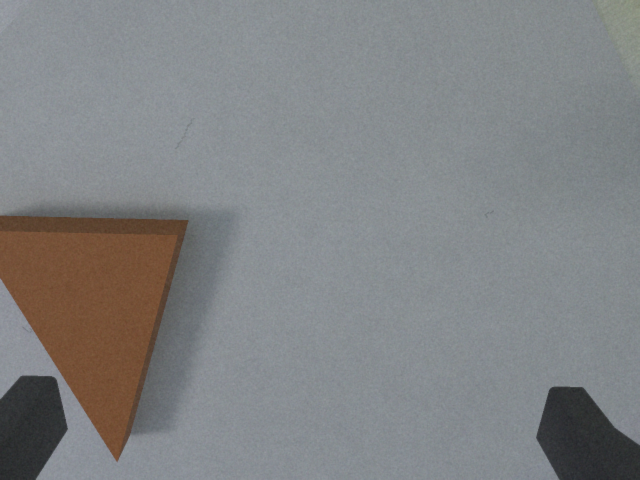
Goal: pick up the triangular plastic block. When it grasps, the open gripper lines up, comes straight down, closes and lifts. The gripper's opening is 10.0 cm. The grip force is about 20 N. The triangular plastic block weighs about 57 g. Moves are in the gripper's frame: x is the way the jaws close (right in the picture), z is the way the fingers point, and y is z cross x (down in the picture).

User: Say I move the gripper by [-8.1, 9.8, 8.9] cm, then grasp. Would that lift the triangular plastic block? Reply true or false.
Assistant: true

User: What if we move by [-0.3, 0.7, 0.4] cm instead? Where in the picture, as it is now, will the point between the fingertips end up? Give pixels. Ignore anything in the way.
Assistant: [291, 419]

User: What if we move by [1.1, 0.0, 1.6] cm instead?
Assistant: [353, 360]
